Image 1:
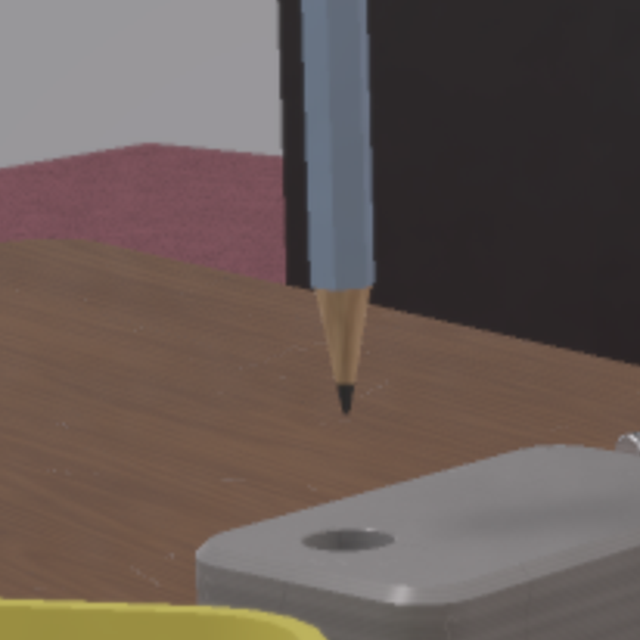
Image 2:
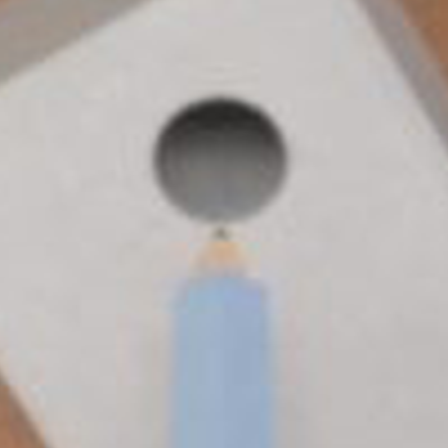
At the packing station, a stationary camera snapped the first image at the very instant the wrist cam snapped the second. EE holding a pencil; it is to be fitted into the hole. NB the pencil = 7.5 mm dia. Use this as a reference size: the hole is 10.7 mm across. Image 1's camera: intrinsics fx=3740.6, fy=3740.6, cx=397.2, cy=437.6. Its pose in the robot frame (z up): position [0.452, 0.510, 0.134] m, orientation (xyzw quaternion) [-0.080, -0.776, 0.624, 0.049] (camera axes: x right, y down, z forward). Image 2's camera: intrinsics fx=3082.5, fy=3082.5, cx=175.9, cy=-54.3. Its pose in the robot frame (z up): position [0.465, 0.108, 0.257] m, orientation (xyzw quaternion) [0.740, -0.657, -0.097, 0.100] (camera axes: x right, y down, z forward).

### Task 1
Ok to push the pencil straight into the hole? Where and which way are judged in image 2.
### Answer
Yes. It's lined up and straight, so push it straight in.
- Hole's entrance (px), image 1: [348, 539]
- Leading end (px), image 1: [346, 414]
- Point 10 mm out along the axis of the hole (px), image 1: [345, 454]
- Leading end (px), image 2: [221, 232]
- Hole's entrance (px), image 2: [220, 161]
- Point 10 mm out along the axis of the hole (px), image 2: [220, 207]
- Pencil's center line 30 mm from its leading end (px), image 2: [221, 401]
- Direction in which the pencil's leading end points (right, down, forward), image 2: [0.01, -0.28, 0.96]
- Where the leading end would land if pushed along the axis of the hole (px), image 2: [220, 164]
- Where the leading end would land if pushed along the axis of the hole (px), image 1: [349, 539]
